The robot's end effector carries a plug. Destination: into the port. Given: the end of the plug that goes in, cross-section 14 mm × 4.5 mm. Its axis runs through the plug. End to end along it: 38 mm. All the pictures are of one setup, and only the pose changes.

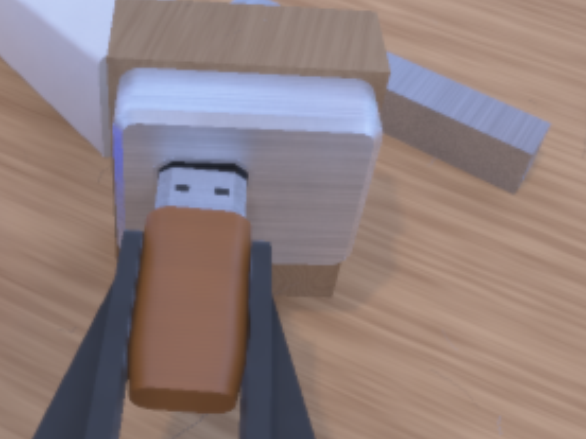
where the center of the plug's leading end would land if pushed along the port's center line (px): [203, 173]
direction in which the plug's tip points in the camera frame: [0.03, -0.77, 0.64]

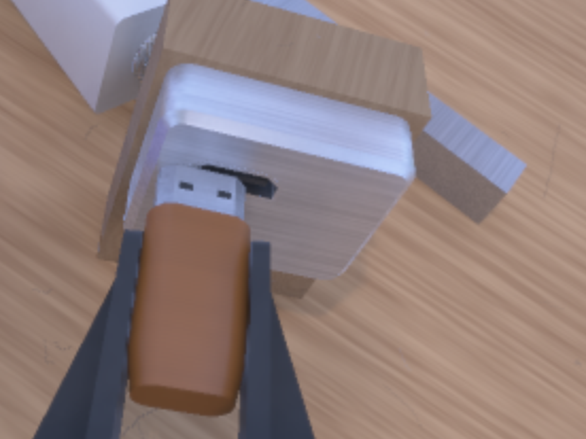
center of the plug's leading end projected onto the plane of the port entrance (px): [203, 177]
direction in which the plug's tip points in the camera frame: [0.03, -0.77, 0.64]

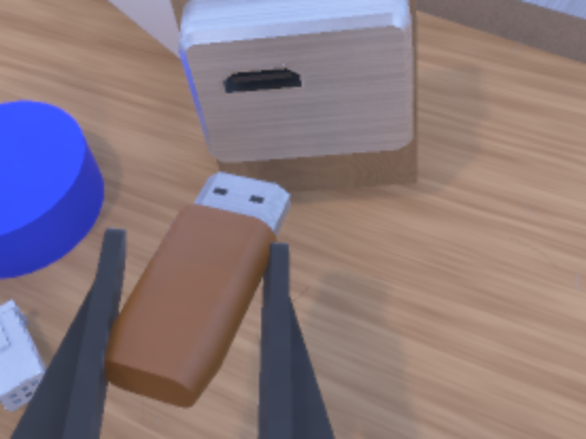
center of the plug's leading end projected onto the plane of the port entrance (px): [255, 63]
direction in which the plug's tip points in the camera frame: [0.35, -0.67, 0.65]

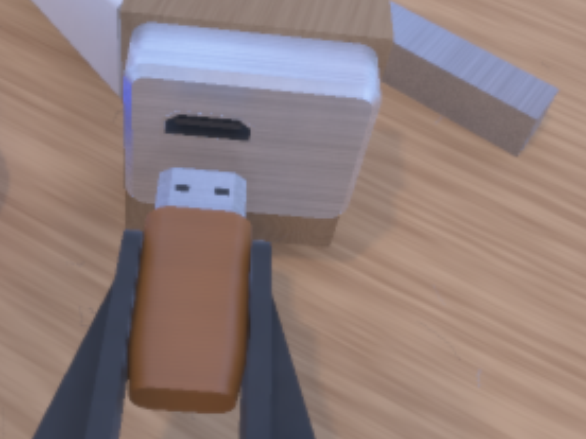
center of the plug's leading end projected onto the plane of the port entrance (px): [207, 127]
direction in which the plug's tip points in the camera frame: [0.03, -0.77, 0.64]

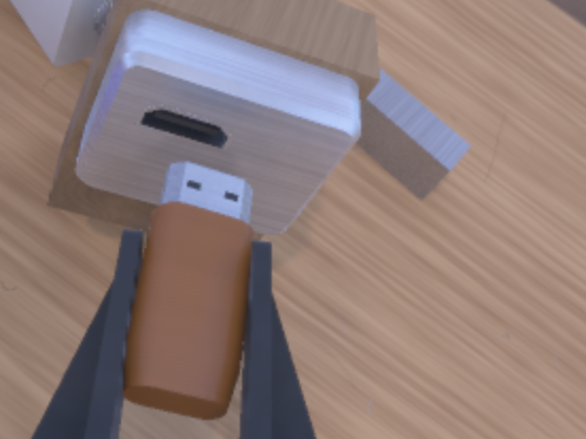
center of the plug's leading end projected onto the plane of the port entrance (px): [215, 133]
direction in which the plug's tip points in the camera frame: [0.09, -0.78, 0.61]

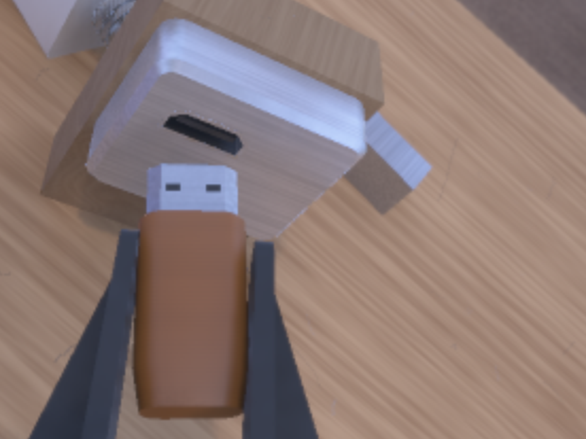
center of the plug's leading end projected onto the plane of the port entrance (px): [199, 107]
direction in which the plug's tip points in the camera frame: [-0.04, -0.86, 0.50]

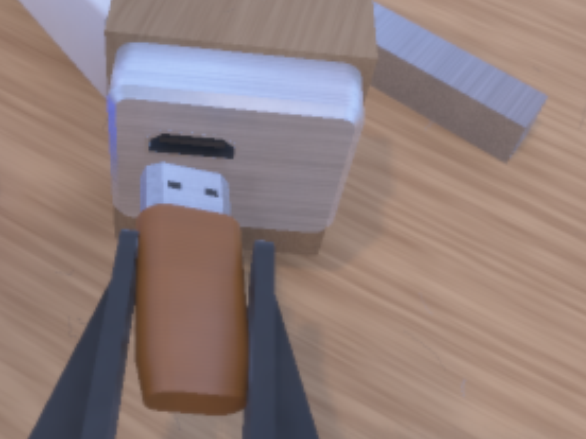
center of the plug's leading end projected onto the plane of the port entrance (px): [191, 132]
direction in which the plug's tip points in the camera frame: [-0.08, -0.80, 0.60]

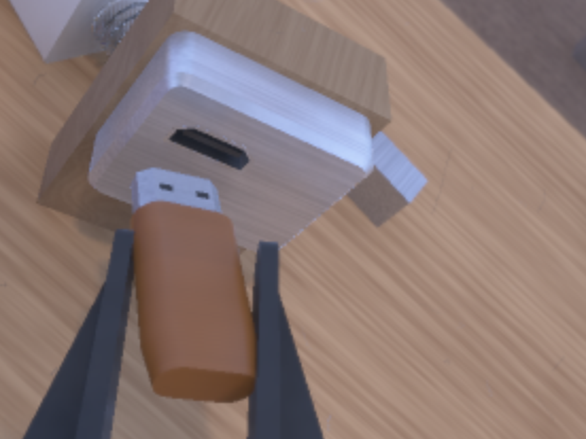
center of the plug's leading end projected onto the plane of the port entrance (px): [182, 134]
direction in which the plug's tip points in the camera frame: [-0.17, -0.68, 0.71]
